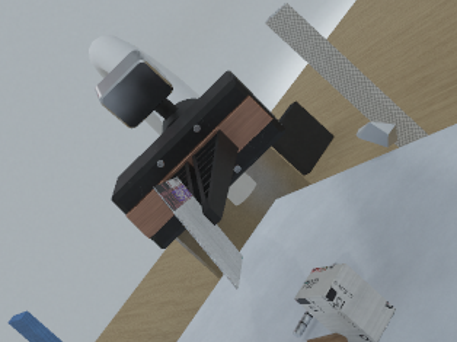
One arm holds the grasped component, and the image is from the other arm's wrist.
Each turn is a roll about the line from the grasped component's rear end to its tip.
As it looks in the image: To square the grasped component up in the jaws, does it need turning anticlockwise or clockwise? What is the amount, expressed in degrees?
anticlockwise, 3 degrees
